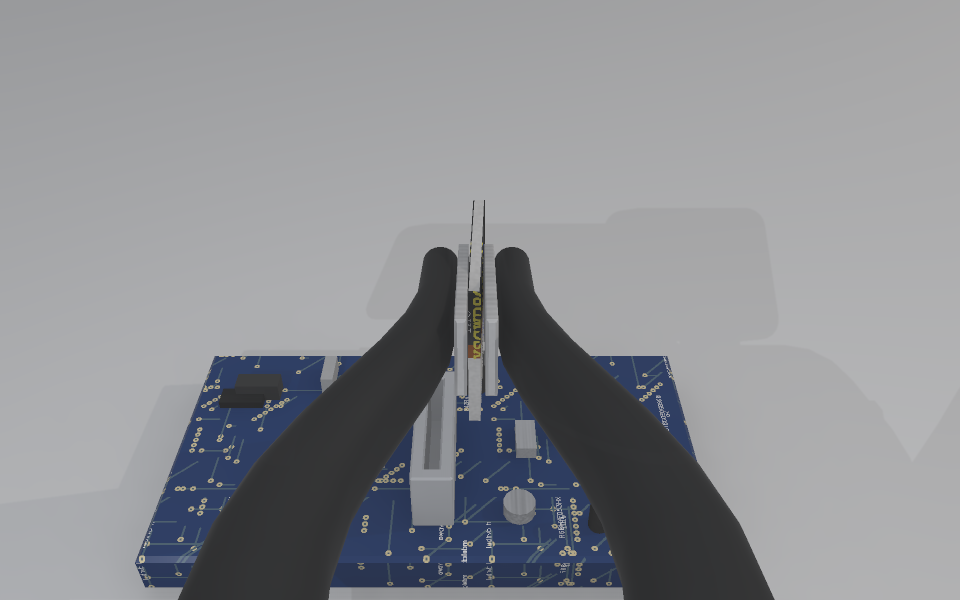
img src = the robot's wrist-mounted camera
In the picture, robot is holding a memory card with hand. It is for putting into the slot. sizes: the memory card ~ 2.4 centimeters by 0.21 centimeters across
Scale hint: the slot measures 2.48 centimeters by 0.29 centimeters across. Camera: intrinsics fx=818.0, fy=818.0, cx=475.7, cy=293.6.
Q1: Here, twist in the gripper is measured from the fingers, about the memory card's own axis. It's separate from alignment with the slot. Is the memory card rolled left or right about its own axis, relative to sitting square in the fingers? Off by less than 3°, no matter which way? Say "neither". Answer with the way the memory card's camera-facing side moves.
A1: neither
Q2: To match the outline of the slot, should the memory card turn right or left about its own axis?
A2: right
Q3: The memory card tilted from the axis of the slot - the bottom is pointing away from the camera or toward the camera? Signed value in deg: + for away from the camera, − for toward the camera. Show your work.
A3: Bottom at (477, 371)
30 mm back along its center line: (476, 251)
If it were straight, that would be at (477, 240)
The difference has a component of 10.6 px toward the camera
At about 3.3 px/mm, that's 10.6 / 3.3 = 3.2 mm
Its top leans asin(3.2 / 30) = 6° that way, so its bottom points away from the camera
So: +6
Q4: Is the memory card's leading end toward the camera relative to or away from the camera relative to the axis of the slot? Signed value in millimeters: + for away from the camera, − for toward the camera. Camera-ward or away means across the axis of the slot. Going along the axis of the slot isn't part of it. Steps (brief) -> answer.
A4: Bottom at (477, 371), slot at (434, 420)
Gap along the axis ≈ 13.0 mm
Pushed straight in, it lands at (477, 419)
Its miss has a component of 0.0 px away from the camera
Scale that way ≈ 3.59 px/mm
Offset = 0.0 / 3.59 = 0.0 mm
So: 0.0
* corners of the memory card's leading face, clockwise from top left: (474, 326), (484, 327), (480, 421), (468, 421)
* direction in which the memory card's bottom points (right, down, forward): [0.00, 0.73, 0.68]
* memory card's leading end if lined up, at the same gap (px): (432, 372)
